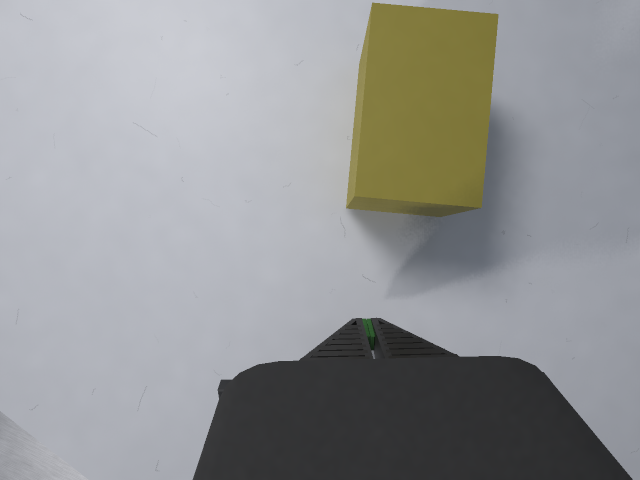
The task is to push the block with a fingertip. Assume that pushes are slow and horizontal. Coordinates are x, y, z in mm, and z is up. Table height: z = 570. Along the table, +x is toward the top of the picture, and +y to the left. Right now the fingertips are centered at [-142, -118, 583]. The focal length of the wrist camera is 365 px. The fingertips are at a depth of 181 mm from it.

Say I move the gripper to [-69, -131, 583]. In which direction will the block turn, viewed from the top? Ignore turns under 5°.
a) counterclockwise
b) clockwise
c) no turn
c

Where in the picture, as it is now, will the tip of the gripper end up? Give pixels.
[393, 179]
